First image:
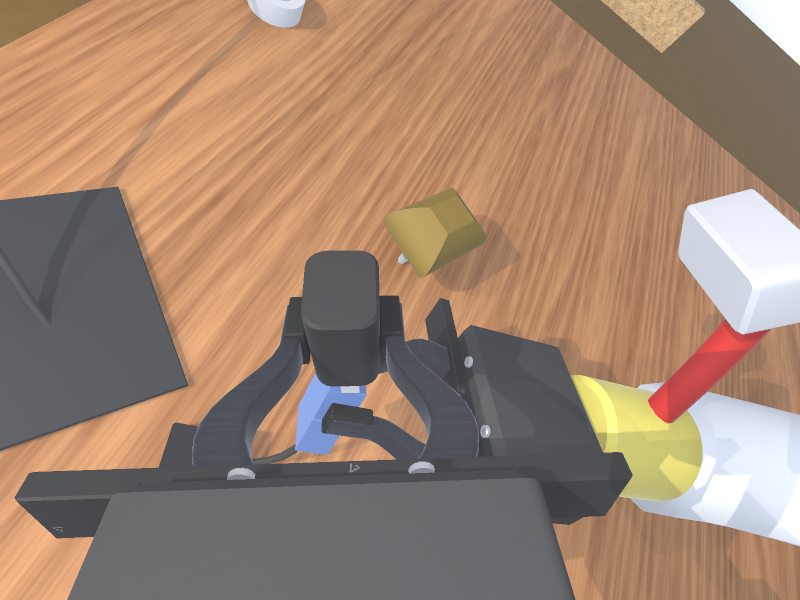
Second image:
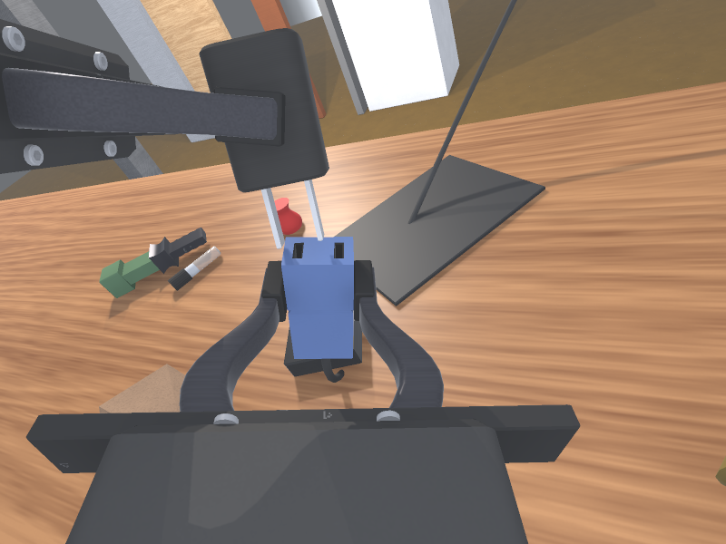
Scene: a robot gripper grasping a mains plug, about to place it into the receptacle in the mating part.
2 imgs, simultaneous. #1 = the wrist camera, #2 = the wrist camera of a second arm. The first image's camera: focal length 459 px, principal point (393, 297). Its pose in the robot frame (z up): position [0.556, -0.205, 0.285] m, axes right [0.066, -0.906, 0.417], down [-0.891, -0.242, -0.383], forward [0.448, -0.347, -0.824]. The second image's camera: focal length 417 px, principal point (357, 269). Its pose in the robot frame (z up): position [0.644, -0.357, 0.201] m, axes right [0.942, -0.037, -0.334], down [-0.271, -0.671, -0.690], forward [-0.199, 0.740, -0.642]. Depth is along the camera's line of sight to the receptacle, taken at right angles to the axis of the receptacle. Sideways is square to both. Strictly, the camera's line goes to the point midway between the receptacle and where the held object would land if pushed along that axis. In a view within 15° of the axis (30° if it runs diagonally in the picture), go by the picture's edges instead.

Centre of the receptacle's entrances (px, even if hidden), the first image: (348, 368)
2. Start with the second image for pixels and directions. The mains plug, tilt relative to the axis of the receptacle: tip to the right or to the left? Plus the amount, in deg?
Right, 9°
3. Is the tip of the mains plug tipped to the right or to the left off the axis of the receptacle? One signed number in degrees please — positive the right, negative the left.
9
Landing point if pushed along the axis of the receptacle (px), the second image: (302, 250)
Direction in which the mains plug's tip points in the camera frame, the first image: [-0.03, 0.56, 0.83]
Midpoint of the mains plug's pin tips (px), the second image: (301, 242)
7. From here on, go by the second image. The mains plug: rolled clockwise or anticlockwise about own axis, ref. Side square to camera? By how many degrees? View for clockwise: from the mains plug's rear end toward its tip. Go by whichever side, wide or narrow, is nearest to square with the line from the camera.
Clockwise, 11°
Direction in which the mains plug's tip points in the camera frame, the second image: [0.19, 0.93, 0.32]
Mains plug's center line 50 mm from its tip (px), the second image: (257, 66)
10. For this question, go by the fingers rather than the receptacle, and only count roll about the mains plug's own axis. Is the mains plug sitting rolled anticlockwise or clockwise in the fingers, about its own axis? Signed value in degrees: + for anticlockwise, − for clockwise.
0
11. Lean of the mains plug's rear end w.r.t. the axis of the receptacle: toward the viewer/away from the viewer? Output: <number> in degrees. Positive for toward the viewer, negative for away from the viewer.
-24
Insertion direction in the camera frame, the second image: [-0.01, 0.75, 0.66]
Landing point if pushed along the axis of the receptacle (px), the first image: (347, 379)
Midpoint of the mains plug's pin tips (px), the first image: (350, 375)
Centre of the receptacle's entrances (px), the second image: (318, 250)
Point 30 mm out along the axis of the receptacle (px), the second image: (313, 161)
